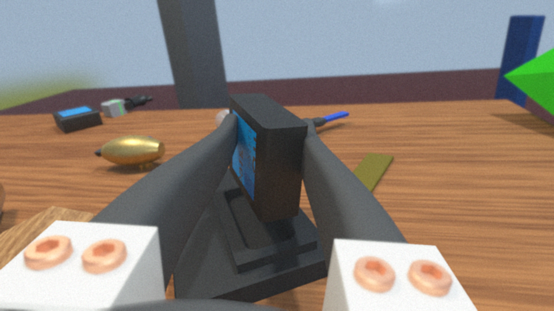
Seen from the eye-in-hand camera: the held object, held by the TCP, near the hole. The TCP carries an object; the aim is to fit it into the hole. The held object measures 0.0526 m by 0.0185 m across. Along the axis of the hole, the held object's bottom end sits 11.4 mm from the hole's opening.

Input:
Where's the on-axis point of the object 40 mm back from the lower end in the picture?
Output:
[263, 109]
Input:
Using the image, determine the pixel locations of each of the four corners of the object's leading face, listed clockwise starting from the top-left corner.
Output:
[228, 167], [259, 164], [300, 215], [260, 223]
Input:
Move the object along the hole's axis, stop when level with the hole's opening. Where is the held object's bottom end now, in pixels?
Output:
[262, 208]
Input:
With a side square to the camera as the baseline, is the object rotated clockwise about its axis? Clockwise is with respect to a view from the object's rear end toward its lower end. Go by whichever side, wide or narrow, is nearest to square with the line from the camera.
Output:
no
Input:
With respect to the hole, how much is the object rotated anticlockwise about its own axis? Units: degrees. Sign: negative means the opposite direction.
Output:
3
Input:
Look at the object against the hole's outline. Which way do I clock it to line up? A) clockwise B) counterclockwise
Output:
A
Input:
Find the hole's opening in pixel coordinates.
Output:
[254, 210]
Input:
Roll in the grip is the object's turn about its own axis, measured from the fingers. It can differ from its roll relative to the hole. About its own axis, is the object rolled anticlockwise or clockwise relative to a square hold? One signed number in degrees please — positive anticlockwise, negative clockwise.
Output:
24
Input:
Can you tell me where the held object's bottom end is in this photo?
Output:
[260, 188]
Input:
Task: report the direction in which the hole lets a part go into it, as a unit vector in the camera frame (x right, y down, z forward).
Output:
[0.08, 0.91, 0.40]
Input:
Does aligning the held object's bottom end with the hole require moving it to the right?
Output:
no
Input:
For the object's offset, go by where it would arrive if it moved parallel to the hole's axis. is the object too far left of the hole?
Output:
no
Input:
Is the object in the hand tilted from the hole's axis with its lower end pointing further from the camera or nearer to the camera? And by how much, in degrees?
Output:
further, 2°
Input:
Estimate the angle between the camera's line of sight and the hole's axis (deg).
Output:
57°
